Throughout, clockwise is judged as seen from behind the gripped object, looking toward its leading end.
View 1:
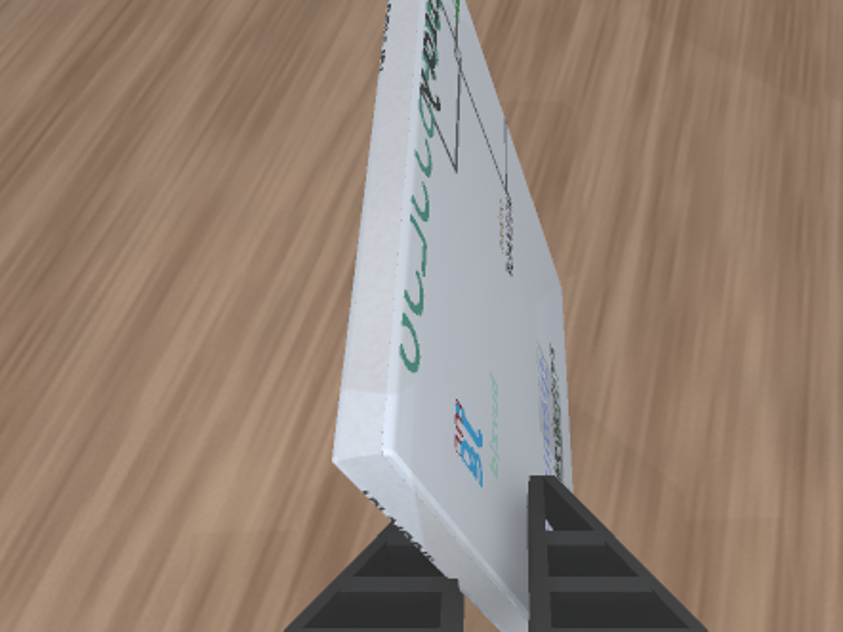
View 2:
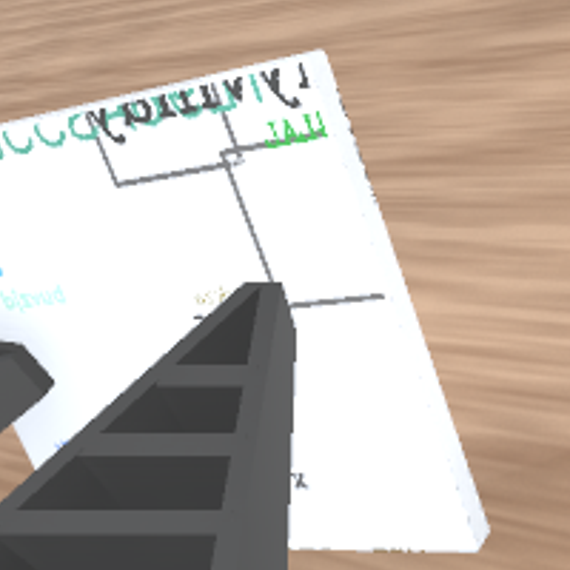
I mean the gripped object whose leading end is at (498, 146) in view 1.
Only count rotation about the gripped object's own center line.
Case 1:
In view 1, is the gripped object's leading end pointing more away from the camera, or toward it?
Away
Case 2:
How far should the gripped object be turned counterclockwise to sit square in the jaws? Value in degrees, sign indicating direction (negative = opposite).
-17
